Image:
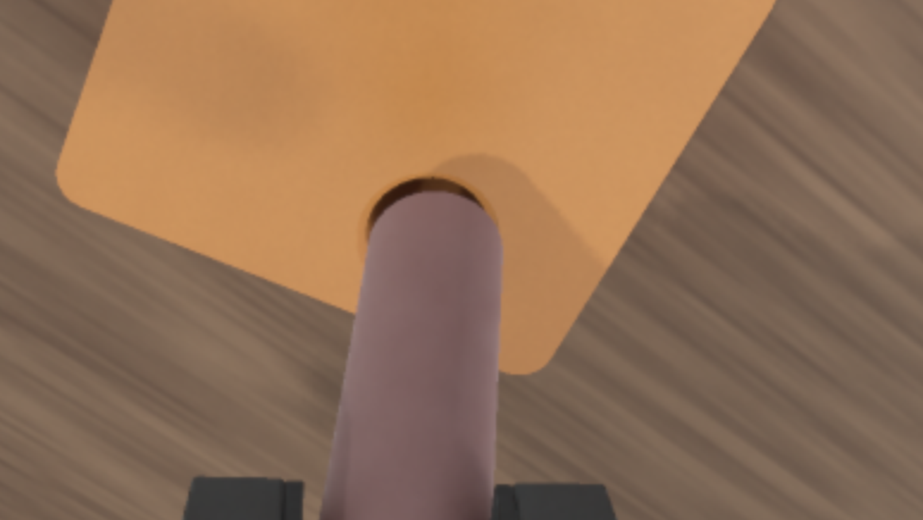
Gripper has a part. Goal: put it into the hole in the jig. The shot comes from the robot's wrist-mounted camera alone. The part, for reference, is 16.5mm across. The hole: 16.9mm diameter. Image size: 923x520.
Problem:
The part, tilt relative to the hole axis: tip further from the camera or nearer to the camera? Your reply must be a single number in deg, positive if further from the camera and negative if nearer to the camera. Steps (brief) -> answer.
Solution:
Tip at [435, 245]
50 mm back along its center line: [408, 493]
If it were straight, that would be at [445, 497]
The difference has a component of 4.2 px nearer to the camera
At about 8.04 px/mm, that's 4.2 / 8.04 = 0.5 mm
Its rear end leans asin(0.5 / 50) = 1° that way, so its tip points further from the camera
=> 1
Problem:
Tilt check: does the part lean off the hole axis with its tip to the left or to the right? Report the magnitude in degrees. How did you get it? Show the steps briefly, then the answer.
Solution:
Tip at [435, 245]
50 mm back along its center line: [408, 493]
If it were straight, that would be at [445, 497]
The difference has a component of 36.5 px to the left
At about 10.24 px/mm, that's 36.5 / 10.24 = 3.6 mm
Its rear end leans asin(3.6 / 50) = 4° that way, so its tip points to the right
=> Right, 4°
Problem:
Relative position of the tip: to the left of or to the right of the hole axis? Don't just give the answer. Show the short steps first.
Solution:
Tip at [435, 245], hole at [427, 238]
Gap along the axis ≈ 19.0 mm
Pushed straight in, it lands at [433, 174]
Its miss has a component of 7.8 px to the right
Scale that way ≈ 7.48 px/mm
Offset = 7.8 / 7.48 = 1.0 mm
=> Right
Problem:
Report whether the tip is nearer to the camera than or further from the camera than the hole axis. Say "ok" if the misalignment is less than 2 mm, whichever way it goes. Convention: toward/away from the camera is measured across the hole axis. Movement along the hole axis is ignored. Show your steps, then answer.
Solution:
Tip at [435, 245], hole at [427, 238]
Gap along the axis ≈ 19.0 mm
Pushed straight in, it lands at [433, 174]
Its miss has a component of 63.2 px nearer to the camera
Scale that way ≈ 6.76 px/mm
Offset = 63.2 / 6.76 = 9.3 mm
=> Nearer
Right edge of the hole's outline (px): [489, 235]
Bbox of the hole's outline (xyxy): [365, 181, 489, 292]
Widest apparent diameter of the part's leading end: 102 px
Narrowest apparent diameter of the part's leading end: 90 px
